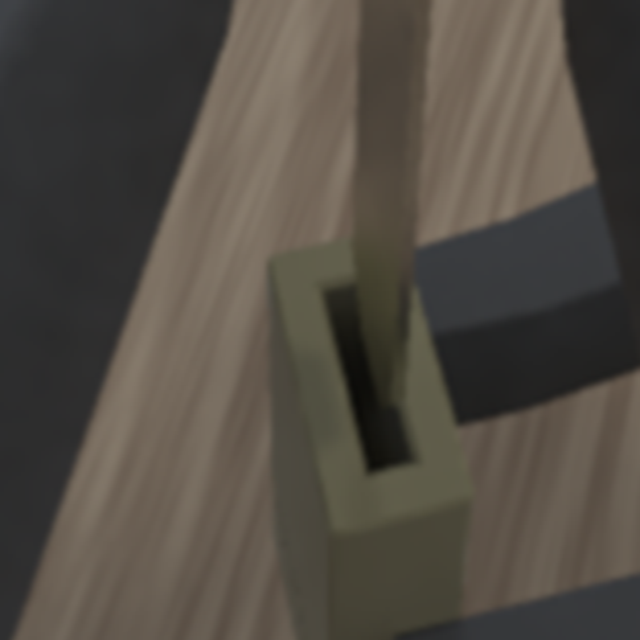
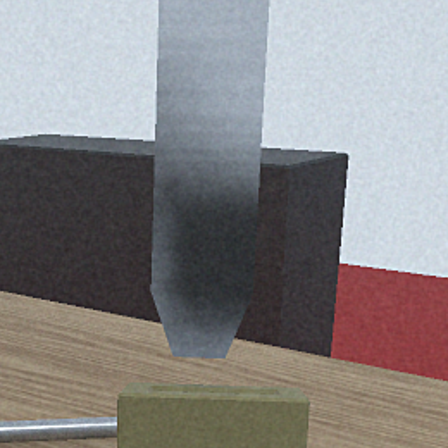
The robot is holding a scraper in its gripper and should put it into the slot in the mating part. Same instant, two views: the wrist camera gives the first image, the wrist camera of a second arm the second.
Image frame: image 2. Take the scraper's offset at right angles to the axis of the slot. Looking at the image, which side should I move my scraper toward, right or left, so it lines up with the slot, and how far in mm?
Right, 2 mm
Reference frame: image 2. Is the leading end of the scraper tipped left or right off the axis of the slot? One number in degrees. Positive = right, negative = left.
0
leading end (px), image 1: (375, 370)
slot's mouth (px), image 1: (366, 370)
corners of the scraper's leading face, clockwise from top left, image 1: (361, 331), (368, 330), (388, 409), (382, 411)
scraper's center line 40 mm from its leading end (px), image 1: (388, 87)
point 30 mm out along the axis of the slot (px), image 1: (373, 175)
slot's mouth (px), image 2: (213, 390)
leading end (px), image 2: (199, 357)
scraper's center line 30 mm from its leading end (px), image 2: (209, 102)
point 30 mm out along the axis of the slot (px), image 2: (223, 140)
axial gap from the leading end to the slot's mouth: 4 mm
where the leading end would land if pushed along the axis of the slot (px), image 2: (197, 389)
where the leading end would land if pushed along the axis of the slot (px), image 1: (374, 394)
